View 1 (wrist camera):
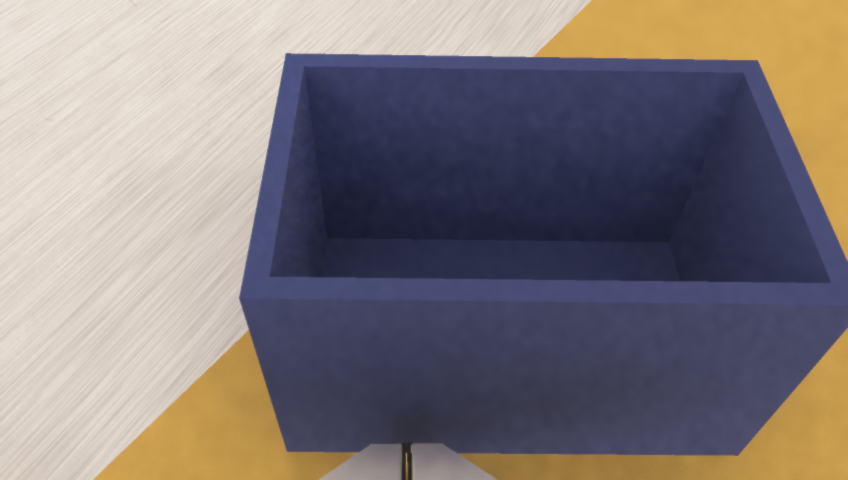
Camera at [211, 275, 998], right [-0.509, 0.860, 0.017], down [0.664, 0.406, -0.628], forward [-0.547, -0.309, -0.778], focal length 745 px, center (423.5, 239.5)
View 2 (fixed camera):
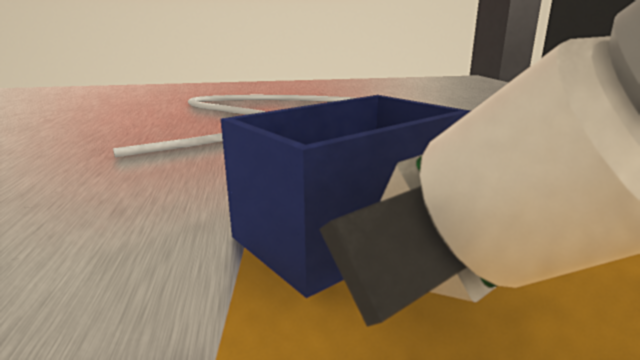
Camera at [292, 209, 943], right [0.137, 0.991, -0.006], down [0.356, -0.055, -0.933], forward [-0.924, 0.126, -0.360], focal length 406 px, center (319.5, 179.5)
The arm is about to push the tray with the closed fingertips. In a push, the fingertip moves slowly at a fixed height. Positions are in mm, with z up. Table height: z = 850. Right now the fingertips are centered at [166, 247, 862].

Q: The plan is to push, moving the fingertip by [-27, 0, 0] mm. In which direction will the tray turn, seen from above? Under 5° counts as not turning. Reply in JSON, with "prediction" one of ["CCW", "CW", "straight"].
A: {"prediction": "straight"}

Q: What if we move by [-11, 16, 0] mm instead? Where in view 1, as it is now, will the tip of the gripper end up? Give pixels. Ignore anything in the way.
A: [510, 472]
